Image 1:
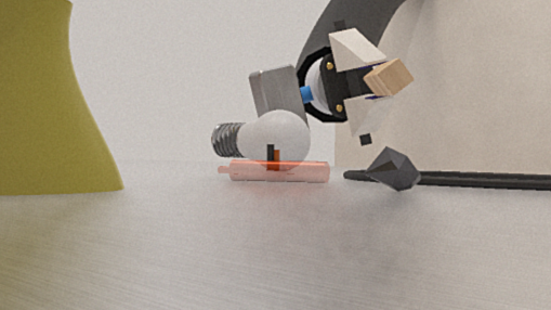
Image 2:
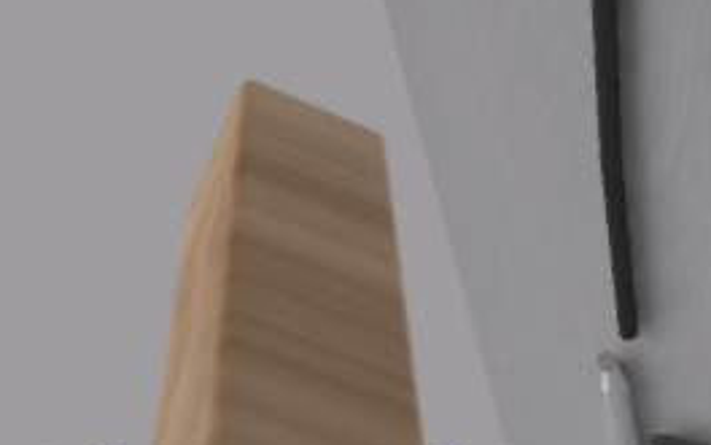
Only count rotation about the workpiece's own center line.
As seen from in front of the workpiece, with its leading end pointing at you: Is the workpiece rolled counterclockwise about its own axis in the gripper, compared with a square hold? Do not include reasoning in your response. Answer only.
yes

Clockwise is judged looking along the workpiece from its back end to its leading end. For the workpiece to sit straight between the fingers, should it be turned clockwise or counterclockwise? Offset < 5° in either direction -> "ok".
counterclockwise

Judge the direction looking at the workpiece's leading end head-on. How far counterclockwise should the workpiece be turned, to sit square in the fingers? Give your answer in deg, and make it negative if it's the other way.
-24
